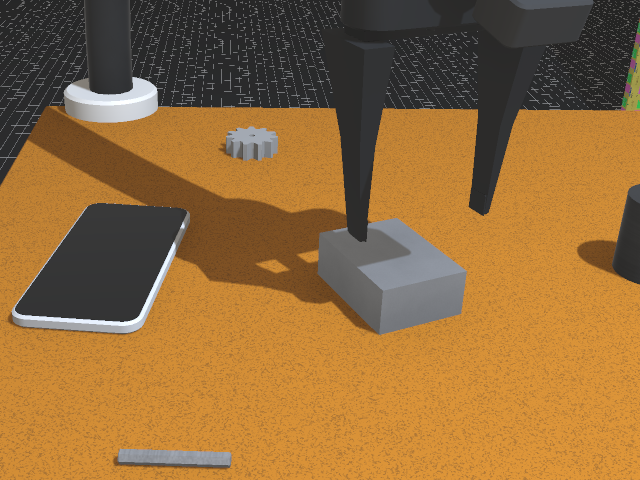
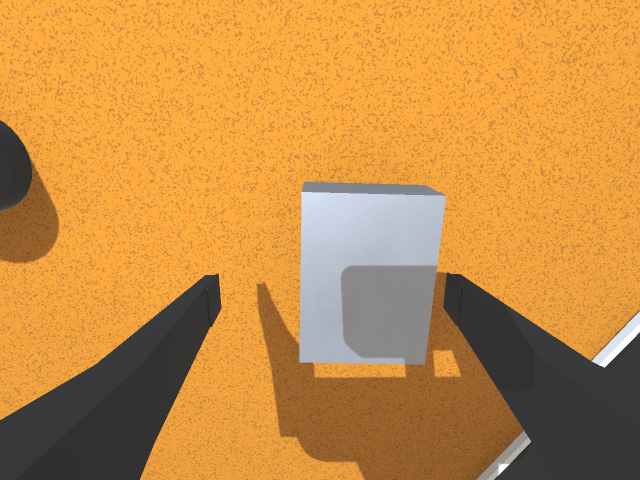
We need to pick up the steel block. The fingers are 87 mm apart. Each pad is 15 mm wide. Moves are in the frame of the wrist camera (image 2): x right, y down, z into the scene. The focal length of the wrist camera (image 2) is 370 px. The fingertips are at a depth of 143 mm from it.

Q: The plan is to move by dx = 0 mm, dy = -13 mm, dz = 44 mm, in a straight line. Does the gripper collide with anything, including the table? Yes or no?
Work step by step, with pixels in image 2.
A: Path of the gripper's tip: (332, 290) to (328, 252)
Height above the table: 49 mm to 3 mm
After 19 mm, a finger hits the steel block at (433, 256).
Answer: Yes

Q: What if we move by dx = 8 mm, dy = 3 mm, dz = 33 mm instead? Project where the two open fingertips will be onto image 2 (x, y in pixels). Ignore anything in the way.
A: (255, 288) and (437, 287)

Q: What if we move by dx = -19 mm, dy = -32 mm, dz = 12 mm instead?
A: (181, 211) and (389, 211)

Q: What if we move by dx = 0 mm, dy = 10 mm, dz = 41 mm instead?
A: (242, 300) and (417, 299)

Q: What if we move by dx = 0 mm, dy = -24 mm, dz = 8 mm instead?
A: (225, 229) and (438, 228)

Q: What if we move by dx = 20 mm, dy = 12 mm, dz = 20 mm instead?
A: (278, 312) and (474, 311)

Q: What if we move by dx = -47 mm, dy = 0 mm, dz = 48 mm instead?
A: (154, 278) and (322, 277)
